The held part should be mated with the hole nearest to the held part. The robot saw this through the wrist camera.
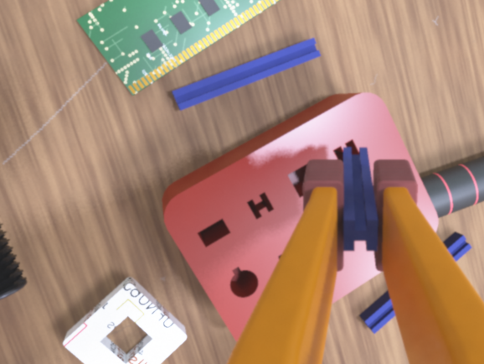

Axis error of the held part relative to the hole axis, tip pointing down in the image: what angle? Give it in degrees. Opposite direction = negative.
-16.2

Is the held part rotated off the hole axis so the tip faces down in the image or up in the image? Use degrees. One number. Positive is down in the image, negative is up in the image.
-16.2

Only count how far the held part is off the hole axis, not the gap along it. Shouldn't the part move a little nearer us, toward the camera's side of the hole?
No

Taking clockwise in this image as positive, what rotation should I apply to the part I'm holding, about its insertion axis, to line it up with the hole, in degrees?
-25.8°

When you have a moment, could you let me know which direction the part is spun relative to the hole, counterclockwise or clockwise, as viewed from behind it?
Clockwise

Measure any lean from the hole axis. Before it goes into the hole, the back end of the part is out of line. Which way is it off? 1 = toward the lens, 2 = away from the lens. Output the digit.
1

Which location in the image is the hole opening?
[347, 154]

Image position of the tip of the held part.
[355, 158]

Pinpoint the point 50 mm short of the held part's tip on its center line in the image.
[359, 213]

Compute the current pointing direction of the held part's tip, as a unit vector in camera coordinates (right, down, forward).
[0.00, -0.31, 0.95]

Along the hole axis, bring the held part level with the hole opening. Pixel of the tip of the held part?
[332, 152]

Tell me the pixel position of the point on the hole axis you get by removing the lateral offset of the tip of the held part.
[372, 161]

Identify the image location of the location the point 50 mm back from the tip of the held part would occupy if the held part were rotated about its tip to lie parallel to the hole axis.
[417, 175]
